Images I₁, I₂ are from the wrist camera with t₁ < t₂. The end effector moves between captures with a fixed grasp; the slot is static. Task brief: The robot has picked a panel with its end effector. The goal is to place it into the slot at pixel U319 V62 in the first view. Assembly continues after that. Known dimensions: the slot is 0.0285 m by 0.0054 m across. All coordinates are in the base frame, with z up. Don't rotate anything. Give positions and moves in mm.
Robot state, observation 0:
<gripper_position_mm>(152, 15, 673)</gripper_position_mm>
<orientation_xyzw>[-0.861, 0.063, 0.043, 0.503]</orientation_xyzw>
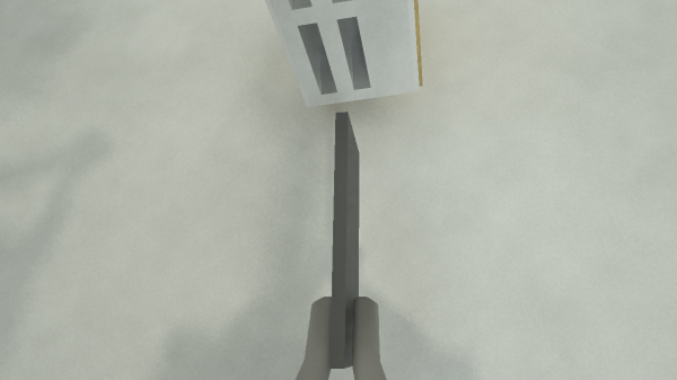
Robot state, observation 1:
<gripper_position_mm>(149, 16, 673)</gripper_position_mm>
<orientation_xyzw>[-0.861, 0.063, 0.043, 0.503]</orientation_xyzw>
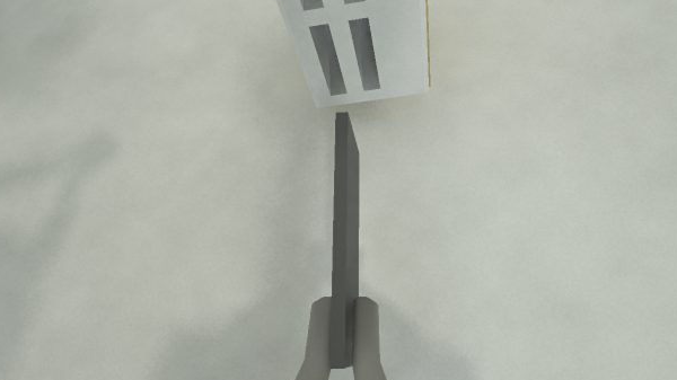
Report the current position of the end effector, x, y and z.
(149, 16, 673)

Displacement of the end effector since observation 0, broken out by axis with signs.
(-3, 1, 0)
